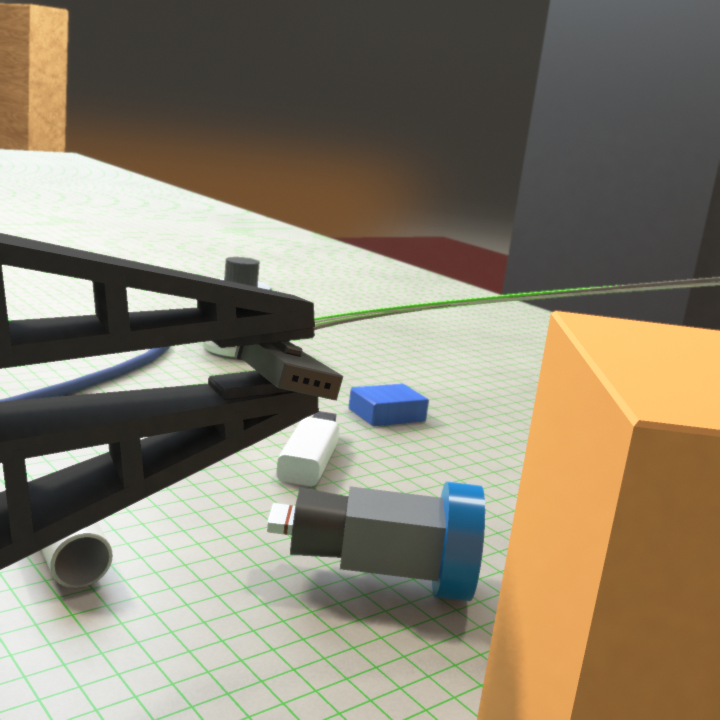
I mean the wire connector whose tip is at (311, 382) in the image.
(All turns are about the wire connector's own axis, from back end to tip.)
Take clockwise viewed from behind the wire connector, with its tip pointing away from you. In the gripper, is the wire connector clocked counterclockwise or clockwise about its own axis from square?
Counterclockwise

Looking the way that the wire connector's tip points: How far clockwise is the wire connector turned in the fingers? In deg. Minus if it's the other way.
-19

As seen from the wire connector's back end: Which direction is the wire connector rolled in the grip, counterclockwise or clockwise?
Counterclockwise

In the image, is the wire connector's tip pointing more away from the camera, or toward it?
Toward
